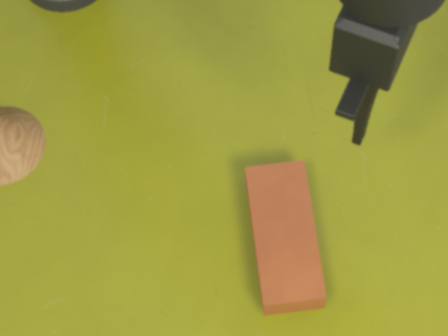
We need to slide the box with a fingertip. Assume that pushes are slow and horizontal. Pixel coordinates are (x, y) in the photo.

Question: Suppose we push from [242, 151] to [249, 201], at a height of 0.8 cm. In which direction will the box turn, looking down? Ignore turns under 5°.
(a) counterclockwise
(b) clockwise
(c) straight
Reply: a
